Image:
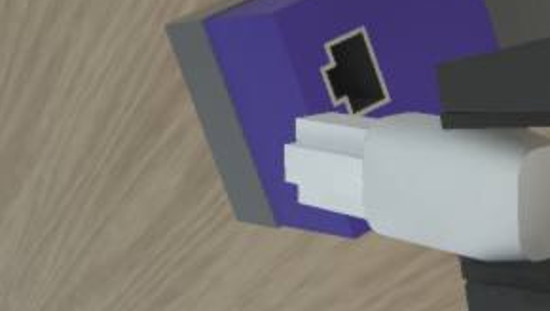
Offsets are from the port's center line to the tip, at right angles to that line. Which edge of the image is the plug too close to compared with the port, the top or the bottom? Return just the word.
bottom
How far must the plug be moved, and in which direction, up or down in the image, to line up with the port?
13 mm up
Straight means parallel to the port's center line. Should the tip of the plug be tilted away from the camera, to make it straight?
Yes
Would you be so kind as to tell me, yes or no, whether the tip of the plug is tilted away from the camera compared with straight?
No
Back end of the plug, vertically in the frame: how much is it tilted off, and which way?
5°, down
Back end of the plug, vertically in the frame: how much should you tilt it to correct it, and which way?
5°, up
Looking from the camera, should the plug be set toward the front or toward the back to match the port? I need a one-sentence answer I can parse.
It should be set toward the back.
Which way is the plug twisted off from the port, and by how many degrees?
Clockwise, 16°
